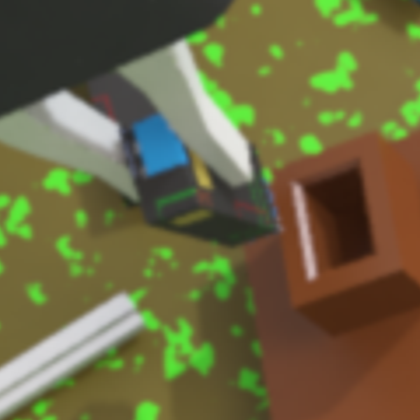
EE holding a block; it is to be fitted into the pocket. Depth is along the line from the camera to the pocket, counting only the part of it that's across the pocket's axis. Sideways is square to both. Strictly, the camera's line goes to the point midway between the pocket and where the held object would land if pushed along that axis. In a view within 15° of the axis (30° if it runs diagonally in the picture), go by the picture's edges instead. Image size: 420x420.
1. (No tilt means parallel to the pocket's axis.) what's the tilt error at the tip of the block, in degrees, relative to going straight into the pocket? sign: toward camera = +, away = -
-17°
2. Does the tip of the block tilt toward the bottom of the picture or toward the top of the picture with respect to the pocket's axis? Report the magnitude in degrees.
7° up
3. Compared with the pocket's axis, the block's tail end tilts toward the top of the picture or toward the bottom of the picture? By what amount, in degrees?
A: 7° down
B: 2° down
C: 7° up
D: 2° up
A
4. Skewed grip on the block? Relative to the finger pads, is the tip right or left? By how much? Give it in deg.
4° left
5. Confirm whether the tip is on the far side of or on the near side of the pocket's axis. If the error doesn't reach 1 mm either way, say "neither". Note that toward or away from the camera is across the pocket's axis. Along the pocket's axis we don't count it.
Far side
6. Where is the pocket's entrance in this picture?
(334, 218)
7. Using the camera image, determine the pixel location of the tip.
(244, 197)
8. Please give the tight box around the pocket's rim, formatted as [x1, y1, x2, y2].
[298, 163, 371, 273]
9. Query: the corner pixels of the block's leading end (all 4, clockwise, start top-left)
(209, 163), (254, 147), (279, 230), (234, 246)
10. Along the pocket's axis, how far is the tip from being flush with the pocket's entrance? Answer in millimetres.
7 mm
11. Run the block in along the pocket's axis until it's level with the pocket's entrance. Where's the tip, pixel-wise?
(259, 209)
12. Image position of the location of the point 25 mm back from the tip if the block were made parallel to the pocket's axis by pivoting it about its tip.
(191, 154)
